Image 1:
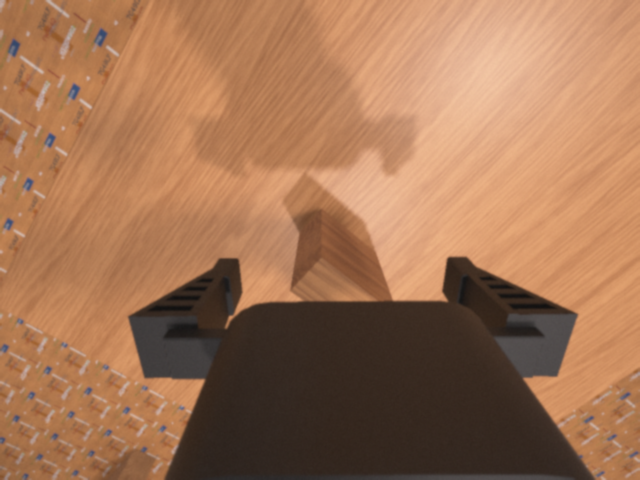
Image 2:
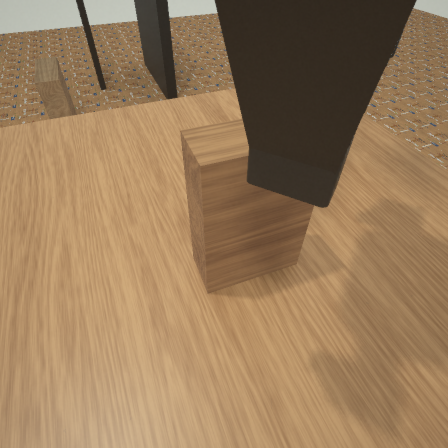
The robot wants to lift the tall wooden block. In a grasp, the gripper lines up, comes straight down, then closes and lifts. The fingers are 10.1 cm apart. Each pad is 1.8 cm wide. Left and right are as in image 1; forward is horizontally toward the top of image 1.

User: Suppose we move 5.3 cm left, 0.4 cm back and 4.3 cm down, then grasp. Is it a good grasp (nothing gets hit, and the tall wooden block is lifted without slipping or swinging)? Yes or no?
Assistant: No
